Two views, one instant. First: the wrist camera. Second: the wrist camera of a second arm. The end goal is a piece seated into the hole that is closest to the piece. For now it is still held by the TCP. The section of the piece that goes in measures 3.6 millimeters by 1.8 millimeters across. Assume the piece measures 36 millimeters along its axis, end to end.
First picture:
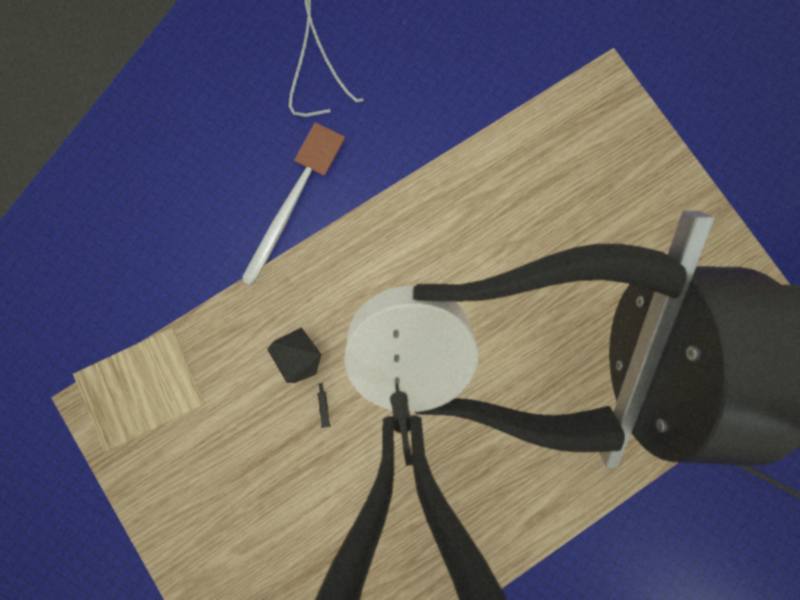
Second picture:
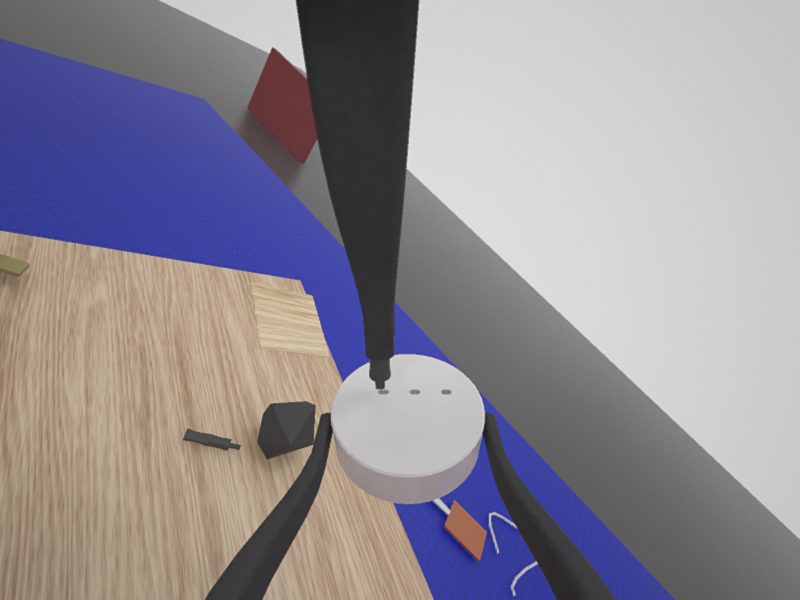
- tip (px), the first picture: (396, 386)
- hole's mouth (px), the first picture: (397, 381)
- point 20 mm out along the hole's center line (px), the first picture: (398, 416)
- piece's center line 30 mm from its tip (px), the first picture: (405, 442)
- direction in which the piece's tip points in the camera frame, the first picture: [-0.12, -0.46, 0.88]
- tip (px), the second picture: (380, 387)
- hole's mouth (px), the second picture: (383, 392)
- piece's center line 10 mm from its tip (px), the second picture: (379, 369)
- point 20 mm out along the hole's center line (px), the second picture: (381, 351)
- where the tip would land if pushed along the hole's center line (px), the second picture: (380, 391)
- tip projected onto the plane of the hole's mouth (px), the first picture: (396, 383)
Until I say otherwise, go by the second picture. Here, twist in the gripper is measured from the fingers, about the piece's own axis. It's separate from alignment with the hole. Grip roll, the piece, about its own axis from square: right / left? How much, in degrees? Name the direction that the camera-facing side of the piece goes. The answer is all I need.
right, 6°
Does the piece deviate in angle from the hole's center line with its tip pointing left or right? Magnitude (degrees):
left, 1°
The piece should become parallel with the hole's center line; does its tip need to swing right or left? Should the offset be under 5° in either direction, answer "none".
none
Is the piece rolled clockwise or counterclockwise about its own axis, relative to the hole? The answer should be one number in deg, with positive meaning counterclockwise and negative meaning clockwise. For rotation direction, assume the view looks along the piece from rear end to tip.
6
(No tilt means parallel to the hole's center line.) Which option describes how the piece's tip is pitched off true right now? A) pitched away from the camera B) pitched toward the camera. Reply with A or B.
A
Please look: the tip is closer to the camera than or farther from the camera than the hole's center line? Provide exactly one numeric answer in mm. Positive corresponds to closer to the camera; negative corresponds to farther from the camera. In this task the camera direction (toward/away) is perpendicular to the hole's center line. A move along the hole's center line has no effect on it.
0
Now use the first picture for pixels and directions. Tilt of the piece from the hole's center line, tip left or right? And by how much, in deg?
left, 5°
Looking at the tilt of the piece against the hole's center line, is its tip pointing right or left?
left
